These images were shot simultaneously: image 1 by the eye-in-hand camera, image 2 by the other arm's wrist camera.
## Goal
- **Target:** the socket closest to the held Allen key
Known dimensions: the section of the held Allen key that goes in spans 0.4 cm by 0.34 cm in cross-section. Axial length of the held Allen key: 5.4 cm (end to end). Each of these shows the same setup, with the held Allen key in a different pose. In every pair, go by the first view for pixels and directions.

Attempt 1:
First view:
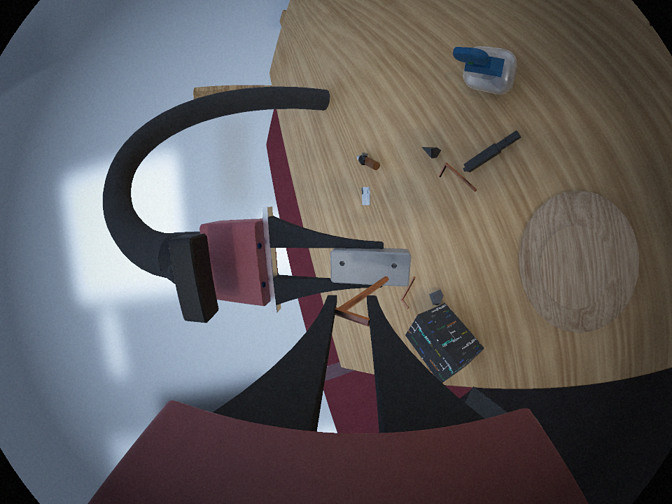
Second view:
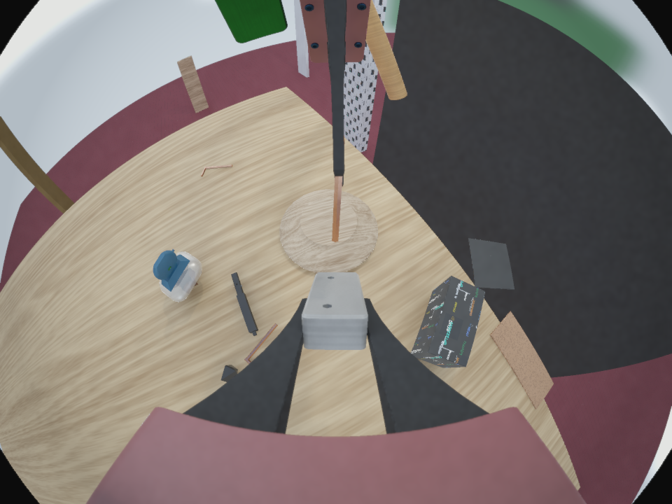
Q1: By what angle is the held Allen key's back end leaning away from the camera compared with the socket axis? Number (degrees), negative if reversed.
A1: +1
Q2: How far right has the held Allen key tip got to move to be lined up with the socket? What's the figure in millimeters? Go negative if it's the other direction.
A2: +5.8
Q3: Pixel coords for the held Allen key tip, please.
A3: [386, 278]
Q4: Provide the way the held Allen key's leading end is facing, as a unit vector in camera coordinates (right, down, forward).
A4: [0.62, -0.24, 0.75]

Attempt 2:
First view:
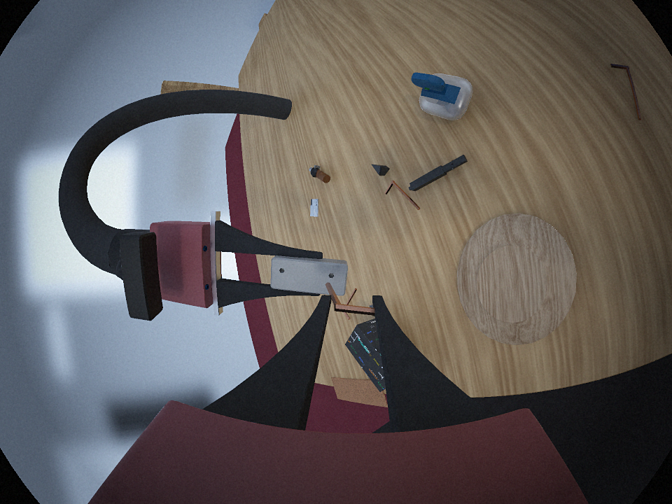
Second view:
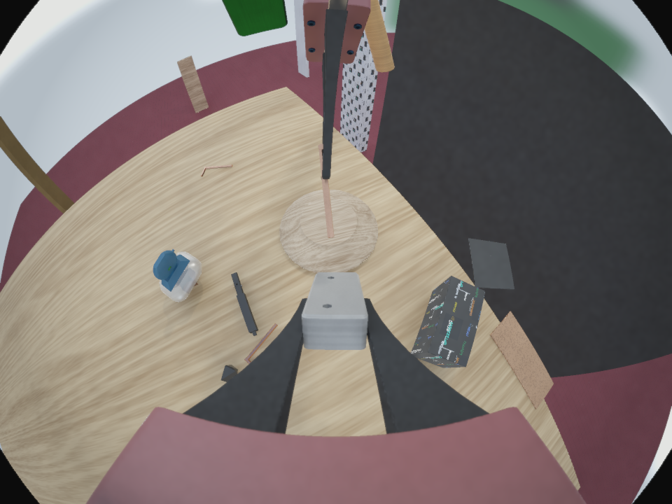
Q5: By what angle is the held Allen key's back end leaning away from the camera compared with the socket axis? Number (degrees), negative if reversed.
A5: -6
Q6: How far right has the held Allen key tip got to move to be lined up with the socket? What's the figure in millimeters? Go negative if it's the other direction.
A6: +1.7
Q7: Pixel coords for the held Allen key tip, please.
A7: [327, 284]
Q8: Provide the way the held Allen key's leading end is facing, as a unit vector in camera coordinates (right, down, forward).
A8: [-0.13, -0.08, 0.99]
